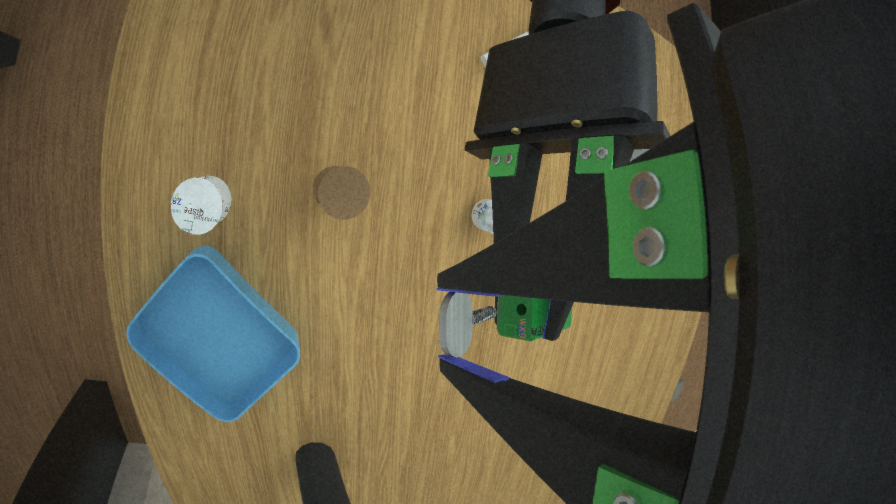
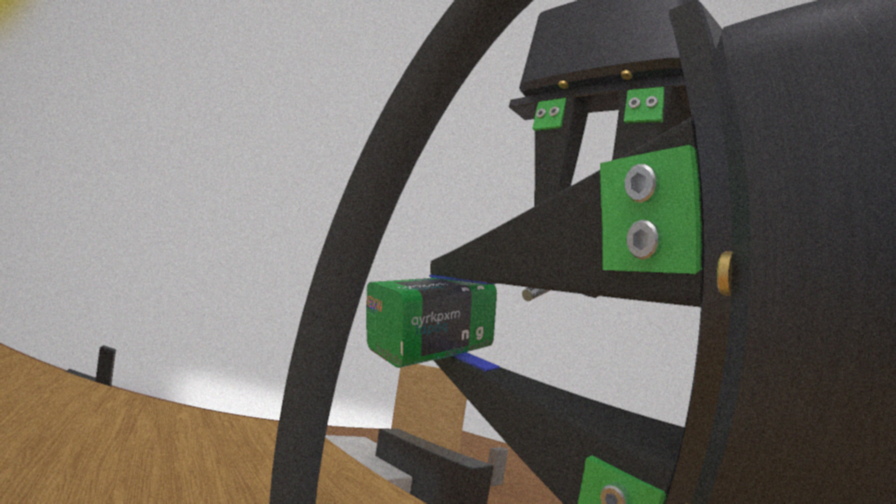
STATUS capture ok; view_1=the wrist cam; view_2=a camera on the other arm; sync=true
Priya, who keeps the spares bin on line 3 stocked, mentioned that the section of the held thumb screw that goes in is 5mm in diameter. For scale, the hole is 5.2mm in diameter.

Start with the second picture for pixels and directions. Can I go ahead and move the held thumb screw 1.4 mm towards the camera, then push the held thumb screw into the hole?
Not yet. That move goes the wrong way. Tilt the held thumb screw's rear end 11.0° down in the image, pivoting on its tip. Move the held thumb screw 1.4 mm away from the camera. Then slide it straight in.
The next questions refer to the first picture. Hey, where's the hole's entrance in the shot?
[521, 309]
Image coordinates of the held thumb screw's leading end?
[491, 311]
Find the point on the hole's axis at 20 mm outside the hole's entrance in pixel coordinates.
[492, 315]
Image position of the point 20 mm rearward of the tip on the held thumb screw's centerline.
[463, 321]
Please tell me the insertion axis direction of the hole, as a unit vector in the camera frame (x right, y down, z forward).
[0.72, 0.01, 0.70]
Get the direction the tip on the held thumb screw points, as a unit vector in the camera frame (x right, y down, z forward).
[0.57, -0.02, 0.82]
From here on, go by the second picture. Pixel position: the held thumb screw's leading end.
[526, 295]
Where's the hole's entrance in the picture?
[483, 300]
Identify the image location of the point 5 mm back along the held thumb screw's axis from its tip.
[534, 291]
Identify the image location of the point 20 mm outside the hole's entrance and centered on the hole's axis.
[522, 294]
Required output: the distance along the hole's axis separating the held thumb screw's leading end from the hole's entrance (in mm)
20.7
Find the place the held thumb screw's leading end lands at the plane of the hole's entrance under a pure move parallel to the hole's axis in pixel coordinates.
[486, 301]
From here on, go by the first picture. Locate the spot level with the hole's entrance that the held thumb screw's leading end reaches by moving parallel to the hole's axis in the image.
[521, 306]
